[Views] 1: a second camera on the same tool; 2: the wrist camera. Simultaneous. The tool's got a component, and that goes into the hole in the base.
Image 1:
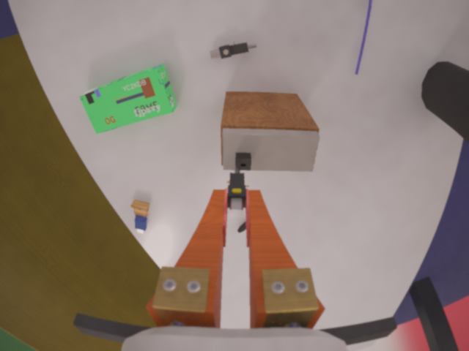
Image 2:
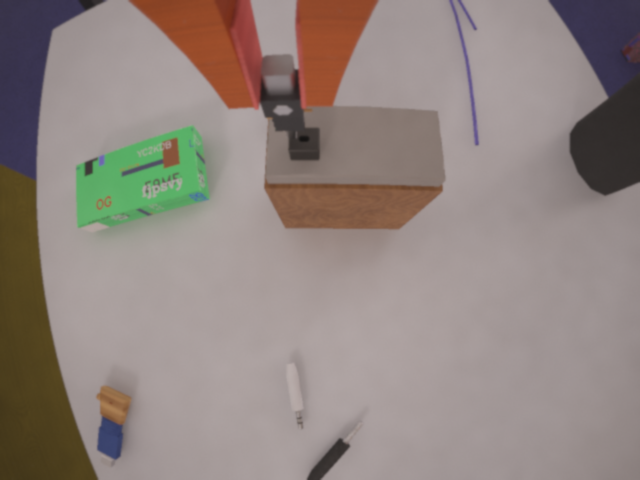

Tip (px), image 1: [237, 167]
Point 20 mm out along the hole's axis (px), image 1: [243, 182]
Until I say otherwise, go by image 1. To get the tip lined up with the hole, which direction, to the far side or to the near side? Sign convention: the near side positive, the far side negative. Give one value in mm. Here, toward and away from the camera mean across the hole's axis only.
0.2
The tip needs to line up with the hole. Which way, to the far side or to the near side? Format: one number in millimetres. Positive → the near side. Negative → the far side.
0.2
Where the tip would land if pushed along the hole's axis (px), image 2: [292, 139]
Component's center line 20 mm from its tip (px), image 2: [286, 110]
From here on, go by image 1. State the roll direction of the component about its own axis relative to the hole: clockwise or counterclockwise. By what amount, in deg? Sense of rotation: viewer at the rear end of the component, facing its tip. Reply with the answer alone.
0°
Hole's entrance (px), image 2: [304, 138]
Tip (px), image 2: [291, 136]
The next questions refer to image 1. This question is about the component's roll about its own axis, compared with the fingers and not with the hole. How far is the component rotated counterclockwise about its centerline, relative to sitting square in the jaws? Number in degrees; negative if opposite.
0
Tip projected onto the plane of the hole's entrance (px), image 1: [237, 165]
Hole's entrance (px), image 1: [243, 165]
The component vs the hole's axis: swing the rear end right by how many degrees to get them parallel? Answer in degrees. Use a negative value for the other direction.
0
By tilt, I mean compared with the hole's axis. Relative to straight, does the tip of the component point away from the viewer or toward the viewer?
toward
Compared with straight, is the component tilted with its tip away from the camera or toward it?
It's tilted with its tip toward the camera.
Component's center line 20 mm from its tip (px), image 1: [236, 186]
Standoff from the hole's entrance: 2.7 mm
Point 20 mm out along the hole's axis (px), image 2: [301, 111]
